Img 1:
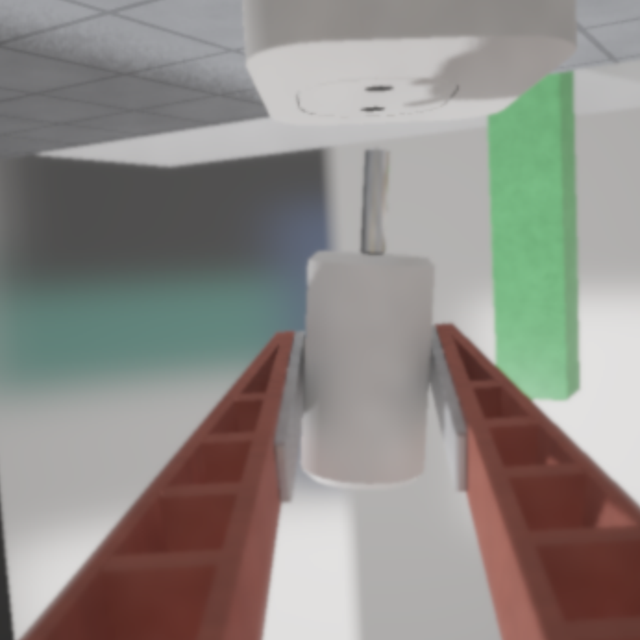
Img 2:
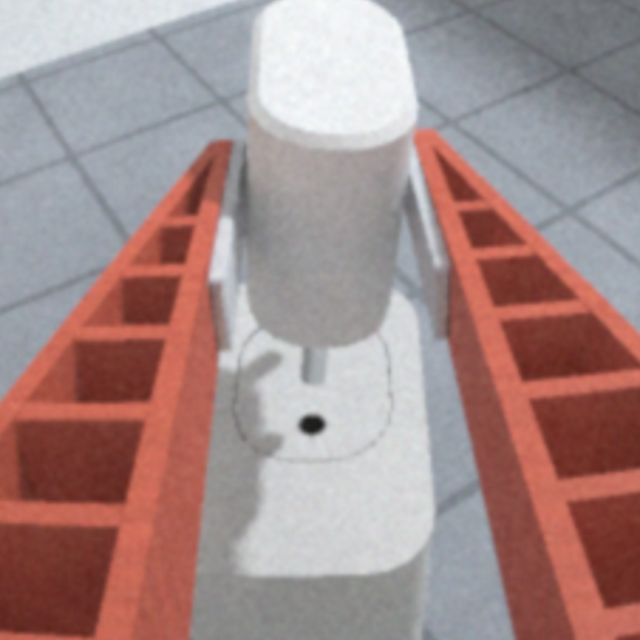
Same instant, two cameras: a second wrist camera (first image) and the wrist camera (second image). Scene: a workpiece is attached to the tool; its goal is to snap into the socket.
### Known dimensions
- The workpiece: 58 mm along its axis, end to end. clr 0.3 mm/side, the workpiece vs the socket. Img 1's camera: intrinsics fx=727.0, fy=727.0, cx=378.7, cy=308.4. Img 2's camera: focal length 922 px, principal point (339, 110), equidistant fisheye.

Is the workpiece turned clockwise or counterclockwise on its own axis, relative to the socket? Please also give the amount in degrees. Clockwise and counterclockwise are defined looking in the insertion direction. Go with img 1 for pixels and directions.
counterclockwise, 2 degrees
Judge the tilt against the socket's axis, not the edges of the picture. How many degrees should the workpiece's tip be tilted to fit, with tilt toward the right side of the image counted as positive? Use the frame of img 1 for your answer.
-5°
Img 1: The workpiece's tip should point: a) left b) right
a
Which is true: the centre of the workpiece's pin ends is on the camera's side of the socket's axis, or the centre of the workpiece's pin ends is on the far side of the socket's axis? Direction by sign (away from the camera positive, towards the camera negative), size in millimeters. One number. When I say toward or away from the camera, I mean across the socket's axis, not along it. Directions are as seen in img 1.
3
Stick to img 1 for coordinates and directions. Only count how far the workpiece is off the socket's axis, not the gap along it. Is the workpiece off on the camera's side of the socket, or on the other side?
the other side
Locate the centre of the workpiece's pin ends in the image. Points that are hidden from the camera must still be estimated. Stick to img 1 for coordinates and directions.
(376, 155)
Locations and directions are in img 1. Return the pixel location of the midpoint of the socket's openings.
(375, 99)
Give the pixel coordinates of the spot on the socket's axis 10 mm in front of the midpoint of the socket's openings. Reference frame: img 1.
(378, 155)
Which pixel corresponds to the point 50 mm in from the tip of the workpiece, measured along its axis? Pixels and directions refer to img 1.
(364, 418)
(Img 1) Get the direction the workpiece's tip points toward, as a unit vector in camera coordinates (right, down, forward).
[0.05, -0.99, -0.09]
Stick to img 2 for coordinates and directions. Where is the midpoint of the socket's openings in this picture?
(312, 383)
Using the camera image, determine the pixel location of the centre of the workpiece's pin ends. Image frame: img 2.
(311, 336)
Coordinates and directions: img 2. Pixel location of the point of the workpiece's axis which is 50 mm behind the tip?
(327, 100)
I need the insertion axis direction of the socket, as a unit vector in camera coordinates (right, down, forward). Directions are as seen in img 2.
[0.03, 0.83, 0.56]
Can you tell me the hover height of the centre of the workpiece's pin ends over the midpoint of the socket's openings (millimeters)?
10 mm
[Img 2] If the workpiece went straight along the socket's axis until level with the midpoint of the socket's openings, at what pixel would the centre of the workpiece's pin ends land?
(314, 371)
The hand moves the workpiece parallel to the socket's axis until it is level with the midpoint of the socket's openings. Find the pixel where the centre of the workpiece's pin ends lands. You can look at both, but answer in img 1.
(373, 102)
